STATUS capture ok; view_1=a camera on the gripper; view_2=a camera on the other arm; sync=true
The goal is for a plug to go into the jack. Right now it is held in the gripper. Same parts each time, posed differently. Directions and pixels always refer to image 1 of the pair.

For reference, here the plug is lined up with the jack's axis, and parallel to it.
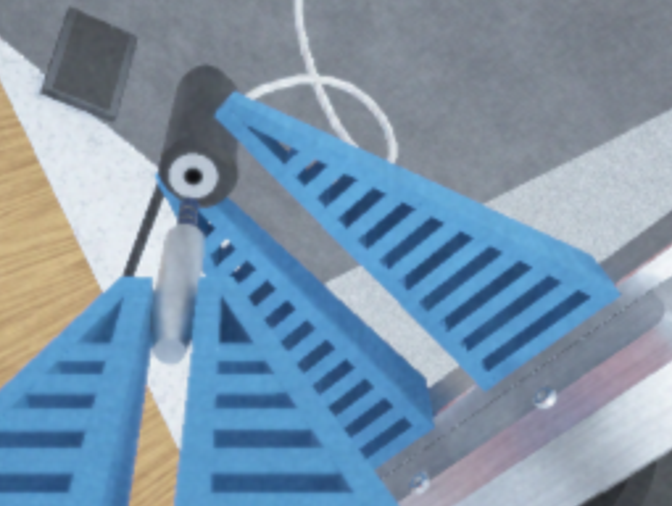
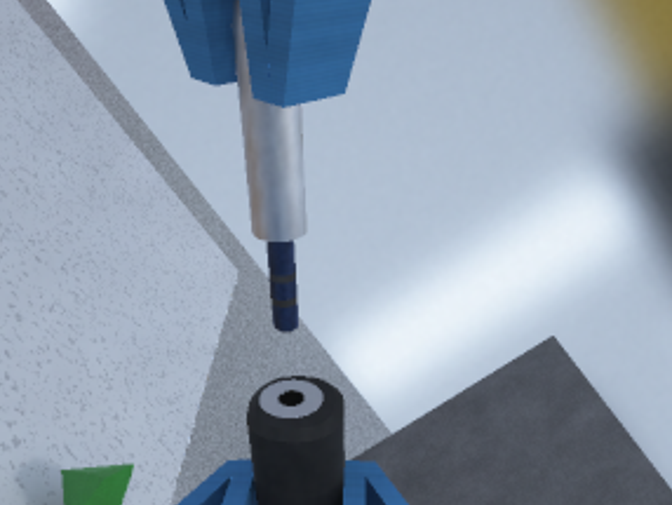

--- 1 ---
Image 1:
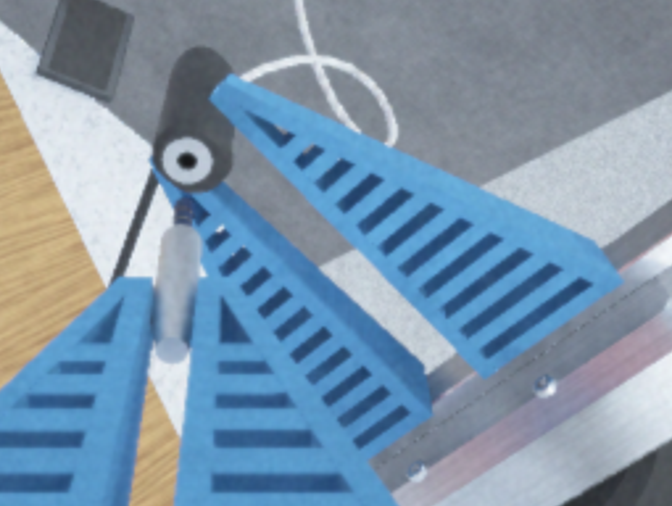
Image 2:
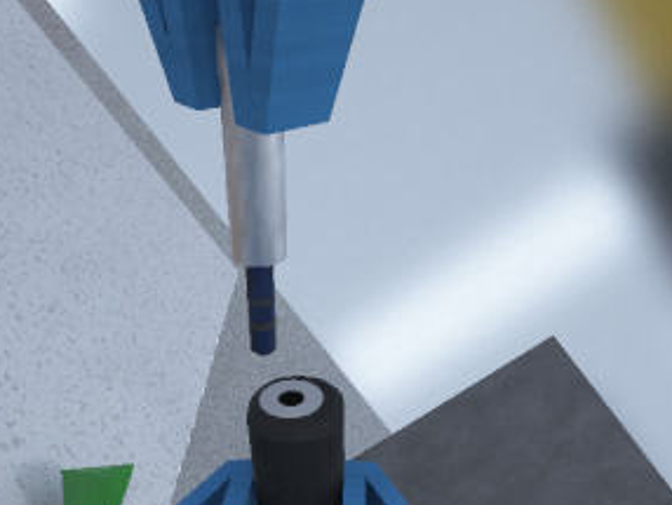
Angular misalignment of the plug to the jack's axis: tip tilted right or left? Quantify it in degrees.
Left, 1 deg

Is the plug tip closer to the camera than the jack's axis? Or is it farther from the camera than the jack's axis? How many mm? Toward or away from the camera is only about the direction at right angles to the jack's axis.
Farther, 4.0 mm
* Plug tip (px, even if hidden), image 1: (184, 204)
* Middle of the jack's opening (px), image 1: (187, 161)

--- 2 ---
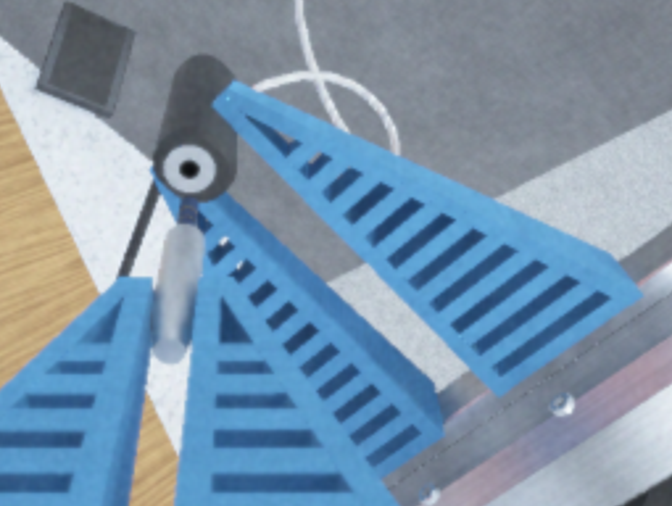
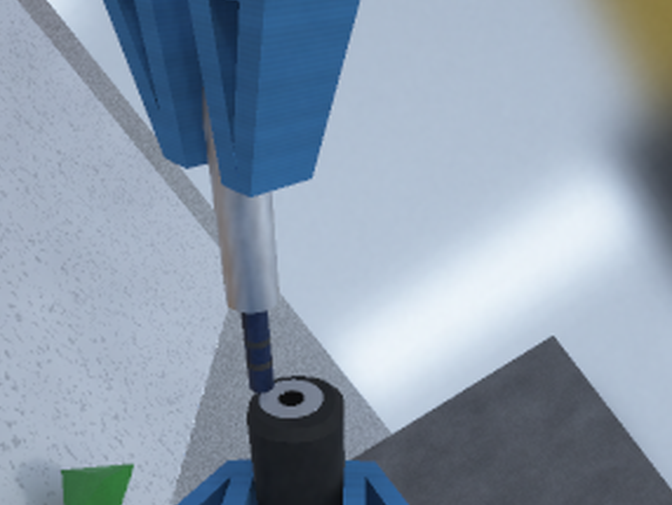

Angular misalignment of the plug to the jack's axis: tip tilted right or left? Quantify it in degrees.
0 deg

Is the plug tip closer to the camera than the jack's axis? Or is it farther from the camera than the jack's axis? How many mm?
Farther, 4.9 mm
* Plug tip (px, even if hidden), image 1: (189, 203)
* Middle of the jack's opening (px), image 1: (189, 169)

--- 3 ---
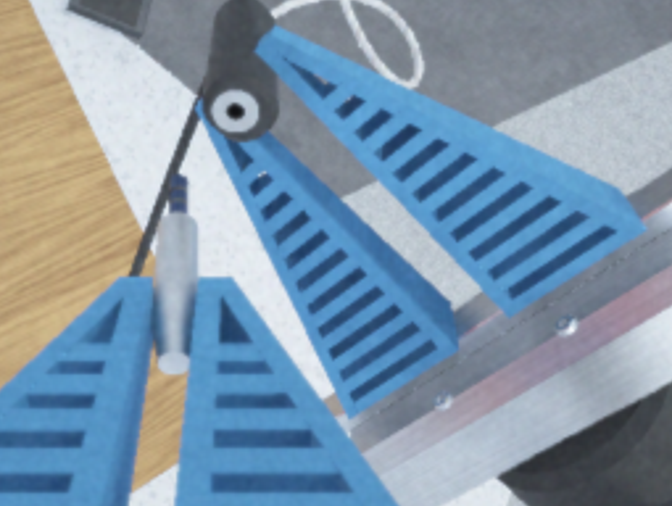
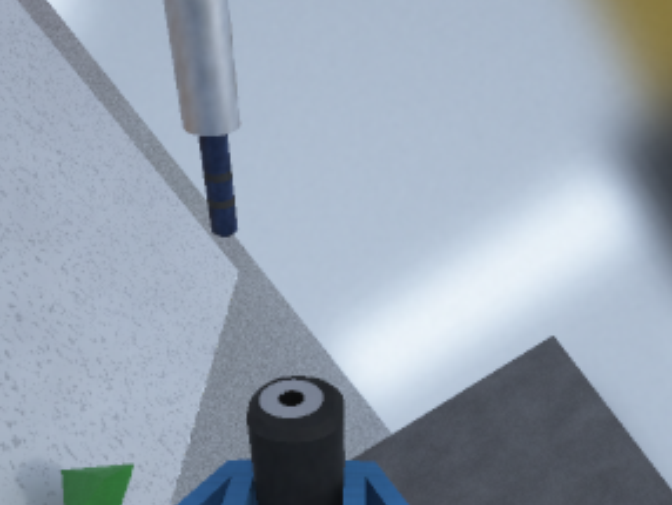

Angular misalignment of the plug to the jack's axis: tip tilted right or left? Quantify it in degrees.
Left, 4 deg

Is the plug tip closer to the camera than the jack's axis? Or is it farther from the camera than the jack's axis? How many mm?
Farther, 3.2 mm
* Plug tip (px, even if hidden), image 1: (179, 180)
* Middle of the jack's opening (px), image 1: (235, 111)

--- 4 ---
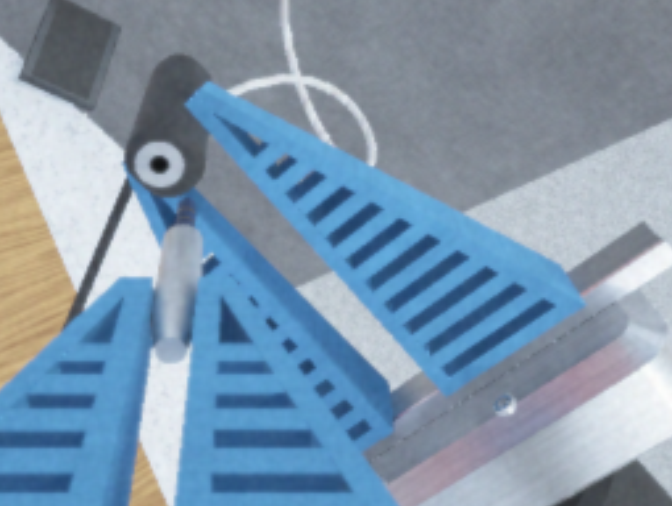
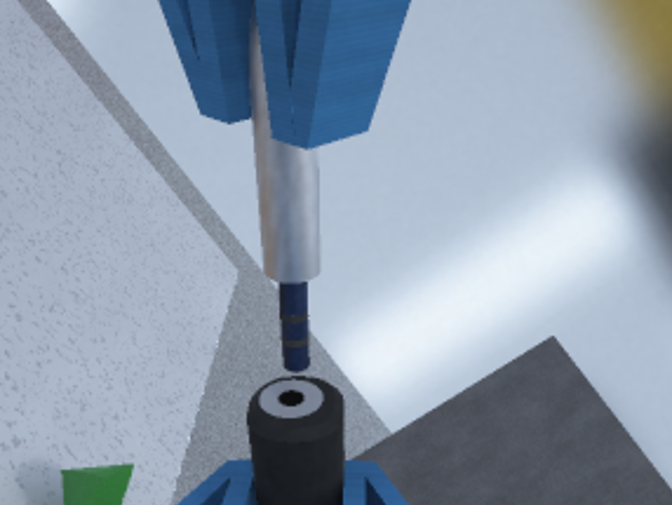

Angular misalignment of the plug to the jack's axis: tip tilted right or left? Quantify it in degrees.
Left, 1 deg

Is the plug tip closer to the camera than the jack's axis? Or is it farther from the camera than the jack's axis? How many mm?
Farther, 2.3 mm
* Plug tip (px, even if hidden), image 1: (187, 205)
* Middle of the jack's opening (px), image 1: (159, 164)
